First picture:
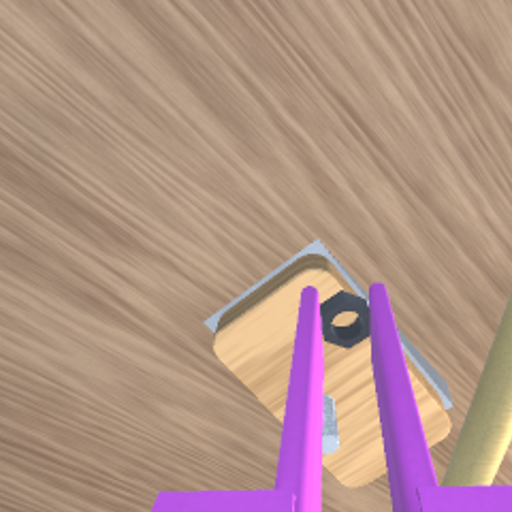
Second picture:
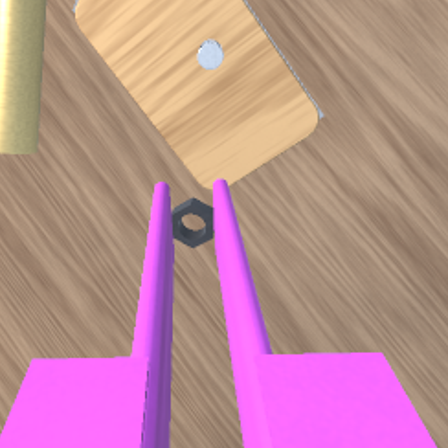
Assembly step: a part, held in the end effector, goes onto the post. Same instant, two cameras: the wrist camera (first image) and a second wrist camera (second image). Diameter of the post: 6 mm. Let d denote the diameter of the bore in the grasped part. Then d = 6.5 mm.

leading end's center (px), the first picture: (342, 313)
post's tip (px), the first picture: (327, 445)
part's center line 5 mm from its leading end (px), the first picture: (347, 325)
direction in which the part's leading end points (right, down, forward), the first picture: [-0.10, -0.38, 0.92]
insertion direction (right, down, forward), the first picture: [-0.01, -0.36, 0.93]
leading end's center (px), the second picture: (194, 217)
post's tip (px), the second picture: (210, 56)
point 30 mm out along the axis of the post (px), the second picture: (210, 74)
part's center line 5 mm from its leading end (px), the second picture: (191, 226)
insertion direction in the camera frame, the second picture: [0.13, -0.31, 0.94]
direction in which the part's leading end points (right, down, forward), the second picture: [0.22, -0.28, 0.94]
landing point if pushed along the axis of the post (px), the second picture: (195, 210)
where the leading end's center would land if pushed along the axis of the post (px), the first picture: (340, 304)

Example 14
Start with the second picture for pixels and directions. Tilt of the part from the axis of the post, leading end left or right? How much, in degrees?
right, 5 deg

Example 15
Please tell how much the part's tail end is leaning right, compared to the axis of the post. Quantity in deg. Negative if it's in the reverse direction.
-5

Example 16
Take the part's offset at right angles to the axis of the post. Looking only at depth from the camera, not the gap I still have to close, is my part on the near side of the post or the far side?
It's on the far side.

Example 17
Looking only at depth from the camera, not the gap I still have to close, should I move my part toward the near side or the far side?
Toward the near side.

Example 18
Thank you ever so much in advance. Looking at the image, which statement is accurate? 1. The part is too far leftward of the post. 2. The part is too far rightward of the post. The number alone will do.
1

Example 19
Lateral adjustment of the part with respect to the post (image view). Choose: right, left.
Right
